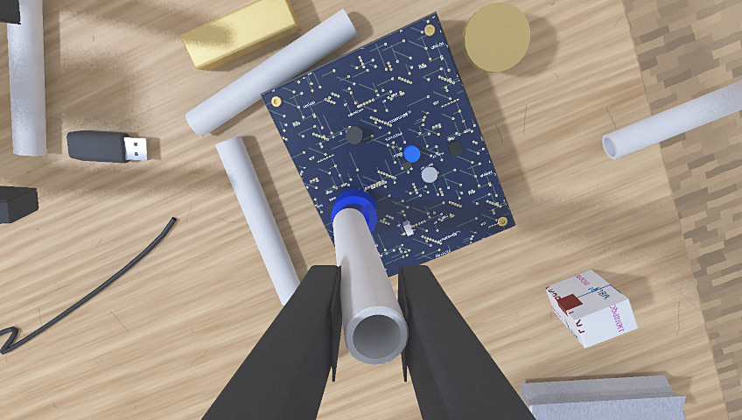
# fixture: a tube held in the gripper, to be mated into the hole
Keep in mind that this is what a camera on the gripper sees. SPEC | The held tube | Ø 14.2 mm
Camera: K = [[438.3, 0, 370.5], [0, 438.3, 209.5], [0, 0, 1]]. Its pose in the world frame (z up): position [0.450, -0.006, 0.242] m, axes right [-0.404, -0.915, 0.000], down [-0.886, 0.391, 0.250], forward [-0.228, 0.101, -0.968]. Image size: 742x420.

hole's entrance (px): (354, 218)
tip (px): (349, 224)
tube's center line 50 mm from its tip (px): (359, 263)
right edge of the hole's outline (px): (369, 220)
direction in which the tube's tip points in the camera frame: [-0.11, -0.22, 0.97]
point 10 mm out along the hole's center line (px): (353, 224)
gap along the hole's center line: 14 mm
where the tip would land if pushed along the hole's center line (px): (350, 215)
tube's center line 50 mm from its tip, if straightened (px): (342, 267)
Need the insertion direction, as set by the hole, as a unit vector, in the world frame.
[0.00, 0.00, -1.00]
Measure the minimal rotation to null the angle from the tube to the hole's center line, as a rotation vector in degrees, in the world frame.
[-6, 1, 0]
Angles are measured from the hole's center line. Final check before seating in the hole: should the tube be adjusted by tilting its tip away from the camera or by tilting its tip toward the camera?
It should be adjusted by tilting its tip 2° toward the camera.
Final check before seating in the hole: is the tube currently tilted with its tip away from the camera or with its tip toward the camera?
It is tilted with its tip 2° away from the camera.
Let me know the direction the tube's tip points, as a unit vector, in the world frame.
[0.02, 0.11, -0.99]
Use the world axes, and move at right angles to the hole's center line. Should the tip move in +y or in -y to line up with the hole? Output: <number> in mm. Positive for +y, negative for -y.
-1
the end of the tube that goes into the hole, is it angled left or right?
left
